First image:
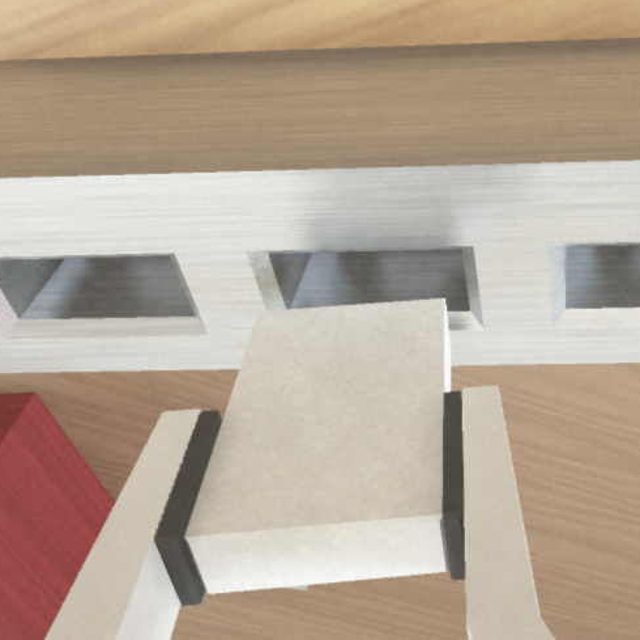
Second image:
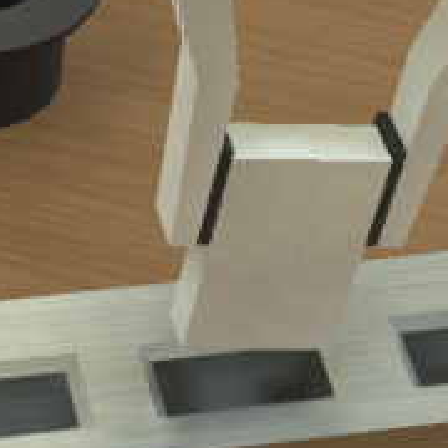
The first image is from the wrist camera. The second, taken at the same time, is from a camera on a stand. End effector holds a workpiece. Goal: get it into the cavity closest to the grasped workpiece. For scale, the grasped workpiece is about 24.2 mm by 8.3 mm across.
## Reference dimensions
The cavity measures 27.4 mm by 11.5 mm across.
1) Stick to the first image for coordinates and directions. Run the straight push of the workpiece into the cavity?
No. Tilt the workpiece's back end 4° to the left and 8° further from the camera, pivoting on its tip. Then push it straight in.
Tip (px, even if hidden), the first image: x=357, y=328
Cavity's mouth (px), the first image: x=369, y=292
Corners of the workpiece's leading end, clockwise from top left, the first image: x=263, y=312, x=442, y=299, x=446, y=343, x=274, y=356
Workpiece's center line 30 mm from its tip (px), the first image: x=331, y=498
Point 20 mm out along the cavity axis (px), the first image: x=339, y=396
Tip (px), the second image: x=250, y=334
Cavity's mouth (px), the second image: x=244, y=370
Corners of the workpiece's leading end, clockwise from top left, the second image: x=173, y=318, x=314, y=318, x=327, y=349, x=183, y=350
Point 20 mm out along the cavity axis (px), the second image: x=260, y=284
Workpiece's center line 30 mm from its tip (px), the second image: x=294, y=181
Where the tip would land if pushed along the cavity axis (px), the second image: x=243, y=368
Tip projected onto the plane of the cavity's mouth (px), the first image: x=368, y=289

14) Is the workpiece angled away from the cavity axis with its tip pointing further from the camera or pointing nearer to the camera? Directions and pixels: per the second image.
Nearer
